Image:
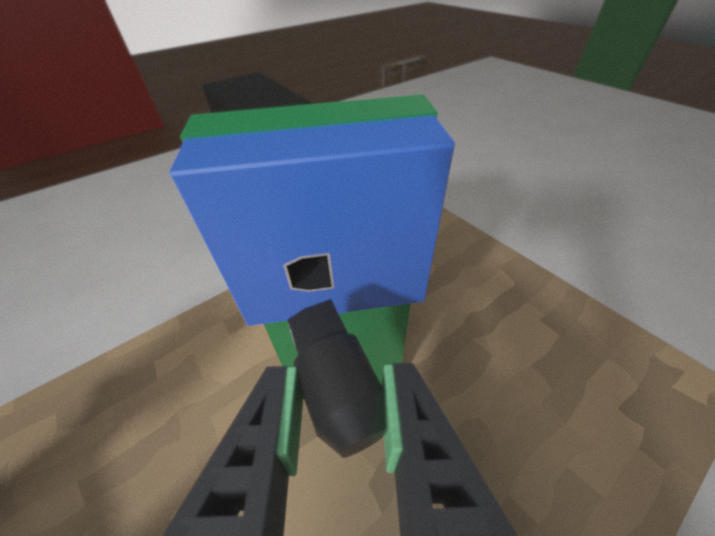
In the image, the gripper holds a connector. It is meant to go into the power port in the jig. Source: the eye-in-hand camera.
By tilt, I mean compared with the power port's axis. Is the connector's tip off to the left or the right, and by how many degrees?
The left, 17°
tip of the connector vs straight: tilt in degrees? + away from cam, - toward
-3°
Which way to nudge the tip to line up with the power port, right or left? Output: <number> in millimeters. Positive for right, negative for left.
0
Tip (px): [310, 320]
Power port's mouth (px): [309, 274]
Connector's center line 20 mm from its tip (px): [341, 391]
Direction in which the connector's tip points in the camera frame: [-0.42, -0.71, 0.56]
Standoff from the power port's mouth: 17 mm
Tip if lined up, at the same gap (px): [312, 322]
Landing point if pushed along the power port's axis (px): [308, 272]
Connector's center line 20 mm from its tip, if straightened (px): [315, 396]
